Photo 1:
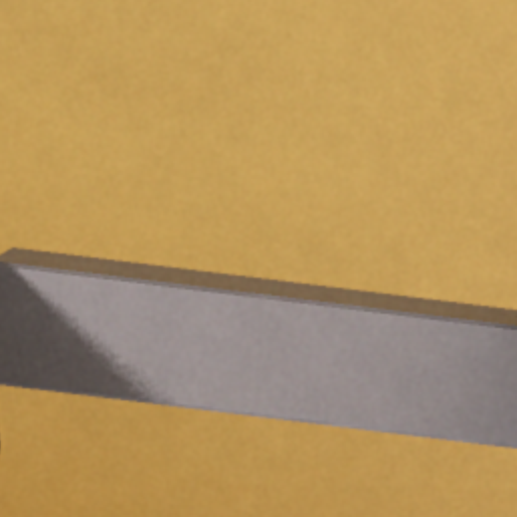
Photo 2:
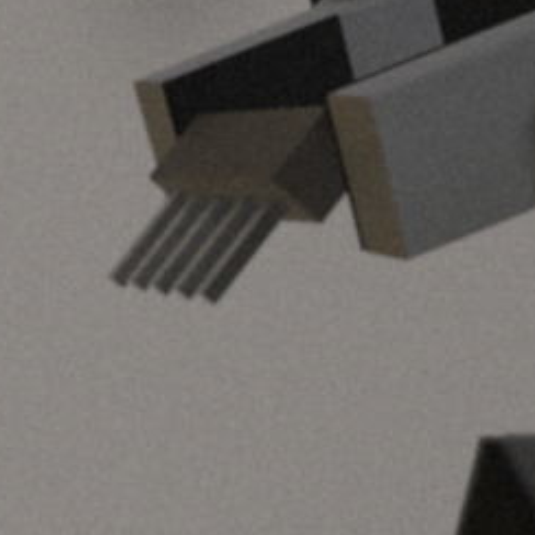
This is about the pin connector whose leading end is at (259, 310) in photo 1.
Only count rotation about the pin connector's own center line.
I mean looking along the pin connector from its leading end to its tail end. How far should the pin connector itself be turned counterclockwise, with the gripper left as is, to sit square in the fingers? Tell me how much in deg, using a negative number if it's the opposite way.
-7
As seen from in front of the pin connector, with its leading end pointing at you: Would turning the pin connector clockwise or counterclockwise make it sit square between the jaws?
Clockwise
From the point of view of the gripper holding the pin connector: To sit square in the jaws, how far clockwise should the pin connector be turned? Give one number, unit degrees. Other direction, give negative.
-7
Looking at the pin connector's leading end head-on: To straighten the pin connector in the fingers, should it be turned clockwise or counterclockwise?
Clockwise
